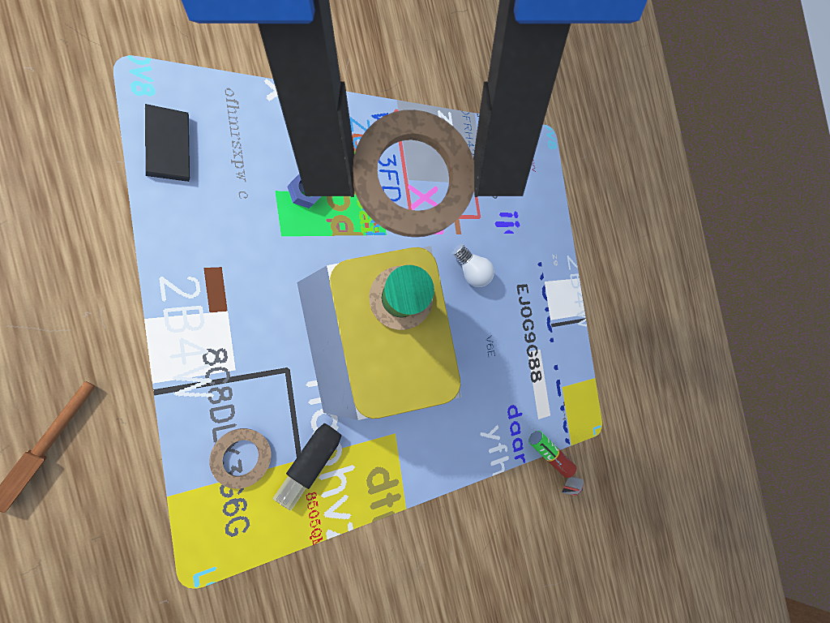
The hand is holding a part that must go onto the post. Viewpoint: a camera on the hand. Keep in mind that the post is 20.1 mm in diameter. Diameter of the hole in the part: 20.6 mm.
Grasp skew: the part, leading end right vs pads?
no

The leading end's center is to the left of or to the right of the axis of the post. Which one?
left

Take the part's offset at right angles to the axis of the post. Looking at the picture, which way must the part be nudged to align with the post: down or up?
Down

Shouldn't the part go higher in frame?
No
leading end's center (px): (412, 177)
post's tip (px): (409, 289)
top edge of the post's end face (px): (409, 264)
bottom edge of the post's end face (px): (409, 314)
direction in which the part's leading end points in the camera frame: [-0.19, 0.02, 0.98]

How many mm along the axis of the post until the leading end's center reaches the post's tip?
Can't tell exactly from nearly end-on: roughly 50 to 69 mm. A look from the side would help.
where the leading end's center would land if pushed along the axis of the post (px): (400, 224)
